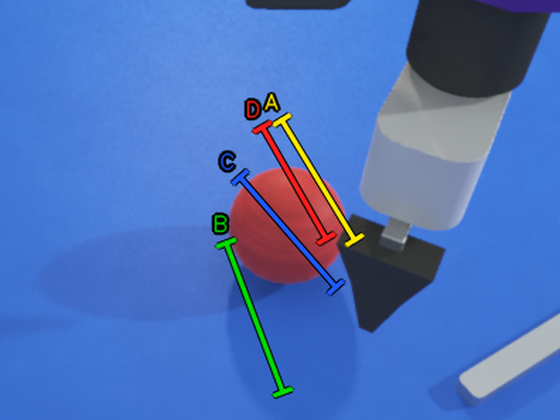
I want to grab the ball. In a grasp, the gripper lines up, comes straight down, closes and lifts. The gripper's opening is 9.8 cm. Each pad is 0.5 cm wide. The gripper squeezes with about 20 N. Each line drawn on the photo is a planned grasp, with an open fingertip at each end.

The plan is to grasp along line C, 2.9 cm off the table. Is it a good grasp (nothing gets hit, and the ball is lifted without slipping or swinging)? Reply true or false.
true
